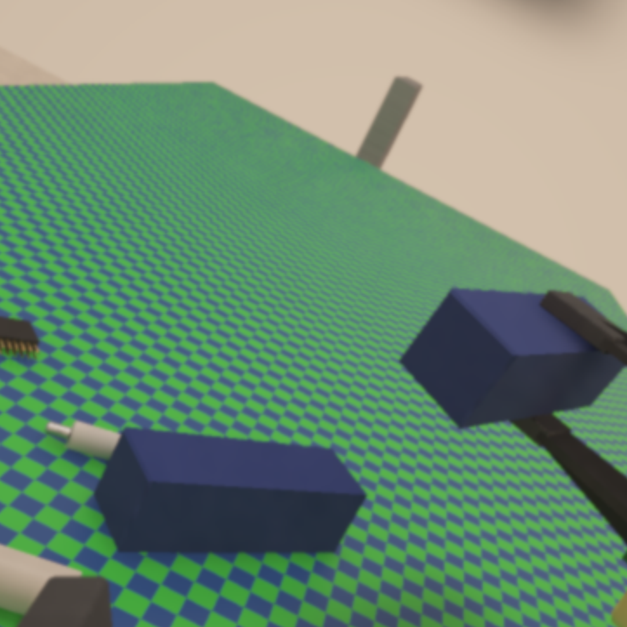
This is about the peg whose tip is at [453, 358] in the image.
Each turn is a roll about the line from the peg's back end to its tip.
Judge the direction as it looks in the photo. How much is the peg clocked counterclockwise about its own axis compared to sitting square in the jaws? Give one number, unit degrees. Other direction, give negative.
-6

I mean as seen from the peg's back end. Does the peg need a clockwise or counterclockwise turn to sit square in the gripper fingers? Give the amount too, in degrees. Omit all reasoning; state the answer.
Clockwise, 6 deg

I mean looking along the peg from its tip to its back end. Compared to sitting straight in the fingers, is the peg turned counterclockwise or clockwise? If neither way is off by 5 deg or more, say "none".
Clockwise

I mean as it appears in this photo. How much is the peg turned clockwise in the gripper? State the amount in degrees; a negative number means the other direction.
6
